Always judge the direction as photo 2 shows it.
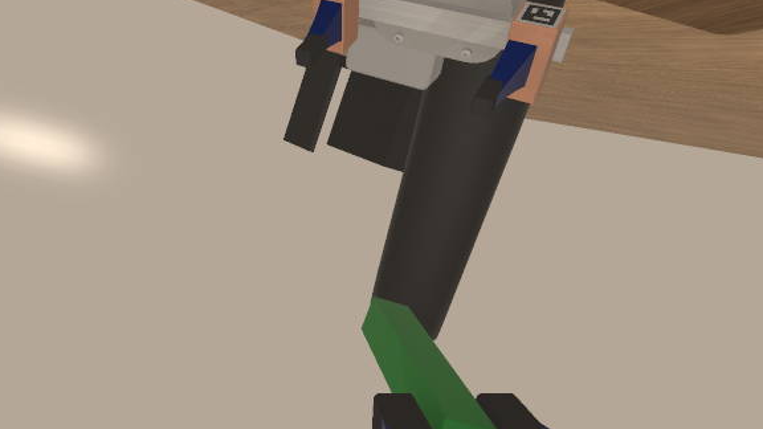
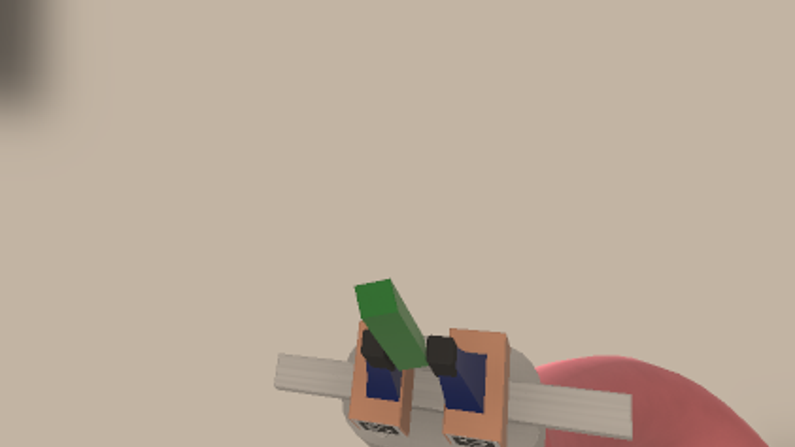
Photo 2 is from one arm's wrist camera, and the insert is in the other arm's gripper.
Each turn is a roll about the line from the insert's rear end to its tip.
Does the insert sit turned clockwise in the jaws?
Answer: no
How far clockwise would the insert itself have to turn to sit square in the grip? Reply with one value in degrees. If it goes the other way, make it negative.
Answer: 17
